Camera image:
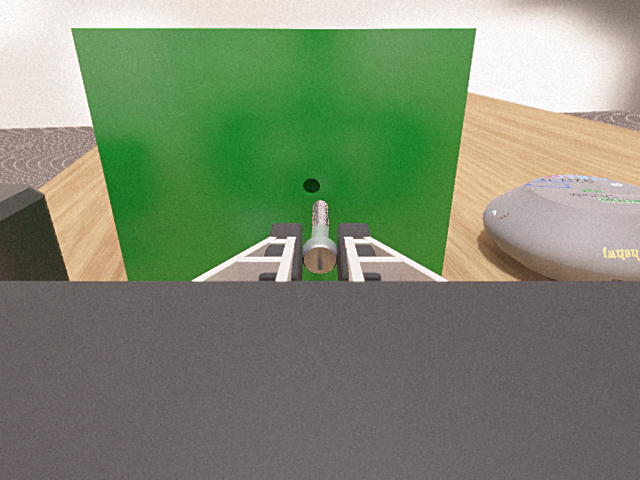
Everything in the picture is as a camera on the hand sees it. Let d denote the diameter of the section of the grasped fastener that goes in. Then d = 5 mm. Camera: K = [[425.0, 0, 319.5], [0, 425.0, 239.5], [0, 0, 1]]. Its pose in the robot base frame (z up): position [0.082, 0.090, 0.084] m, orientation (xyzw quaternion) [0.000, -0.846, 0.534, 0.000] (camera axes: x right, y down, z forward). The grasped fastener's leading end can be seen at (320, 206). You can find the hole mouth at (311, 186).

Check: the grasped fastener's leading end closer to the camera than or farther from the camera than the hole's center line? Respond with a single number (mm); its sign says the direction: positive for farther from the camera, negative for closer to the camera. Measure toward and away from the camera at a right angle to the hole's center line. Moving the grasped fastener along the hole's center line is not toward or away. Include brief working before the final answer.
Leading end at (320, 206), hole at (311, 186)
Gap along the axis ≈ 2.0 mm
Pushed straight in, it lands at (320, 204)
Its miss has a component of 17.9 px farther from the camera
Scale that way ≈ 2.94 px/mm
Offset = 17.9 / 2.94 = 6.1 mm
Final answer: 6.1
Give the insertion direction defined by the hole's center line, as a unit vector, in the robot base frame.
[0.00, -1.00, 0.00]
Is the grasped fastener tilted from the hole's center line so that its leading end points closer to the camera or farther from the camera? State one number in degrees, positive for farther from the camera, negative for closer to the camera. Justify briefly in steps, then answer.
If it were straight, the grasped fastener would be seen about 21° from end-on
It's seen about 29° from end-on
Its tail end leans 29 - 21 = 8° farther from the camera, so its leading end points closer to the camera
Final answer: -8
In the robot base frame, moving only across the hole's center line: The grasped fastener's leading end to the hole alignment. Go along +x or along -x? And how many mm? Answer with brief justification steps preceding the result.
Move right ≈ -3.0 mm, along [-1.00, 0.00, -0.03]
Move farther from the camera ≈ -6.1 mm, along [0.03, 0.00, -1.00]
x: -3.0 × -1.0 + -6.1 × 0.03 = 2.8 mm
Final answer: +x, 2.8 mm
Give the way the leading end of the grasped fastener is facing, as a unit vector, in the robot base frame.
[0.00, -0.99, 0.13]
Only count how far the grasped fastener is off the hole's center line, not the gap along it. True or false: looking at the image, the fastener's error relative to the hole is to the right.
True
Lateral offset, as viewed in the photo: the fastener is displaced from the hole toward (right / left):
Right
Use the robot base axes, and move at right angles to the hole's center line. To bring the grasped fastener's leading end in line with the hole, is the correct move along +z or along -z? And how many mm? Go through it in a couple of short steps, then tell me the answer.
Move right ≈ -3.0 mm, along [-1.00, 0.00, -0.03]
Move farther from the camera ≈ -6.1 mm, along [0.03, 0.00, -1.00]
z: -3.0 × -0.03 + -6.1 × -1.0 = 6.2 mm
Final answer: +z, 6.2 mm
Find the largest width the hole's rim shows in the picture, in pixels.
17 px
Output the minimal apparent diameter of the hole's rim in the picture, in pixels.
17 px
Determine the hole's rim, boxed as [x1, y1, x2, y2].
[302, 178, 320, 194]
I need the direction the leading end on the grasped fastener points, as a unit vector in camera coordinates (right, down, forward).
[0.00, -0.55, 0.84]
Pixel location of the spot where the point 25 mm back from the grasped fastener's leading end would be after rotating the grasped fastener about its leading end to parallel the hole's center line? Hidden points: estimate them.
(320, 240)
